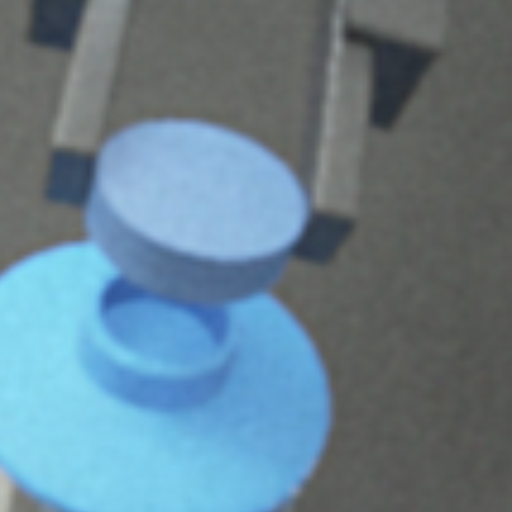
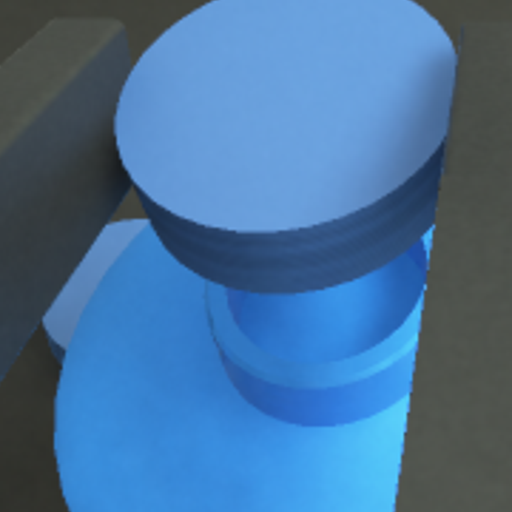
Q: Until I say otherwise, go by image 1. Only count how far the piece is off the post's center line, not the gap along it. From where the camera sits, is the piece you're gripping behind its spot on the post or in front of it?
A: In front
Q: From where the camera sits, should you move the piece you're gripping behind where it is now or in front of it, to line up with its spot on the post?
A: Behind
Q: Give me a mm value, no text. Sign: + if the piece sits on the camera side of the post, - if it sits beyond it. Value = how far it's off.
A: 1.0
